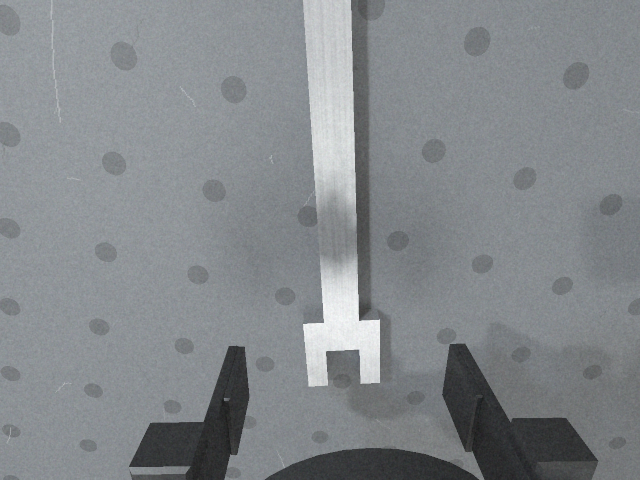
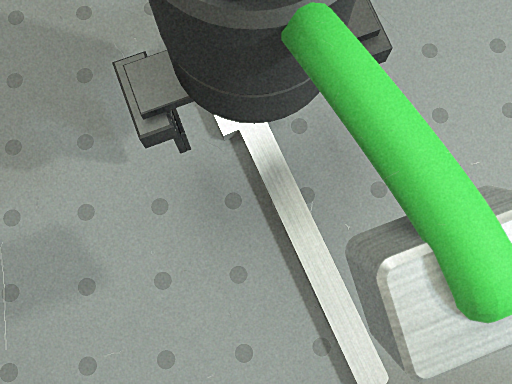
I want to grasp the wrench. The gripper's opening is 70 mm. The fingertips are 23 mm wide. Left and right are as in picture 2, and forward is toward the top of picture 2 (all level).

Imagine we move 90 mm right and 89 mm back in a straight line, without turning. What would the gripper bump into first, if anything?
Nothing
